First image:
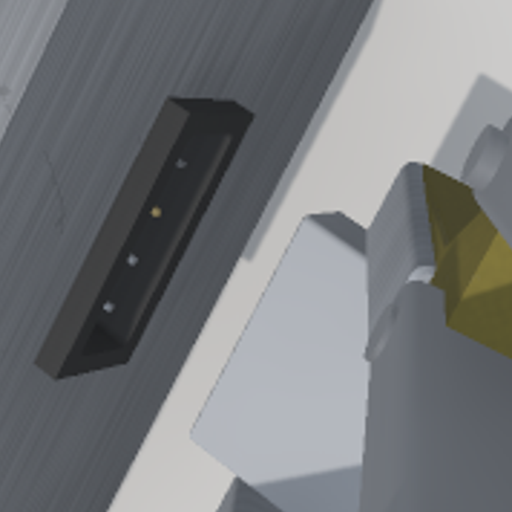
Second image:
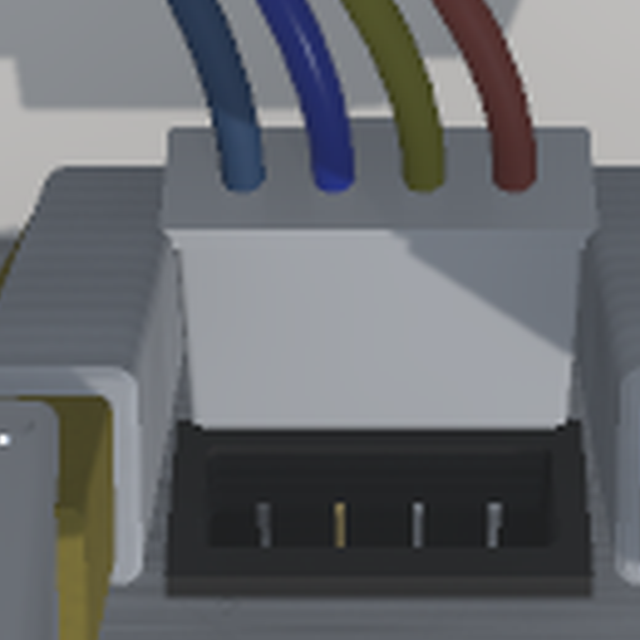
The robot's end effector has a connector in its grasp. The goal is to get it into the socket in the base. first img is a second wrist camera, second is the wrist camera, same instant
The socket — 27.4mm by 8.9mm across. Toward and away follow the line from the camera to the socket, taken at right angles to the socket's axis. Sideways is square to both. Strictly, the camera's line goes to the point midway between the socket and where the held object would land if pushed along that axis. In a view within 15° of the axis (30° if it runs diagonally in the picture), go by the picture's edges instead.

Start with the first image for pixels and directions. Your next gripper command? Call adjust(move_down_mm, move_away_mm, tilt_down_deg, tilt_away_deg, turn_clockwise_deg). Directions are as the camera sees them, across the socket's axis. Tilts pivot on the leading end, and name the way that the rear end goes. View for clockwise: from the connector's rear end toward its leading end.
adjust(0.0, 0.0, 0, 0, 0)

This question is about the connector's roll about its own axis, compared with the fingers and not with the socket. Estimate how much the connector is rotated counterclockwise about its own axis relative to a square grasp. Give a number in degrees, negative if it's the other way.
0

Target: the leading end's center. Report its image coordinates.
[263, 323]

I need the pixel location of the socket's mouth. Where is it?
[157, 245]

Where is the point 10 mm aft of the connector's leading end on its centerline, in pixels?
[338, 378]

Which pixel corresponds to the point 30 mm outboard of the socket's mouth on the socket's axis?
[376, 406]

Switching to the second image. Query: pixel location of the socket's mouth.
[379, 495]

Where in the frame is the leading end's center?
[379, 379]

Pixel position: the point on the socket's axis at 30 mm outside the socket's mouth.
[379, 249]

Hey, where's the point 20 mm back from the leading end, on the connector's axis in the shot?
[379, 202]

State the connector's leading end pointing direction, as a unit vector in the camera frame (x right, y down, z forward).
[0.00, 0.76, 0.65]

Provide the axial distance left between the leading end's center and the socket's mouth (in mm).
15.1 mm

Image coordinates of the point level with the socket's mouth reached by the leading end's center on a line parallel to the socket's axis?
[379, 495]

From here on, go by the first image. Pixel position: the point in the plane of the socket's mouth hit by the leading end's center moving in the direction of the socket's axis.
[157, 245]
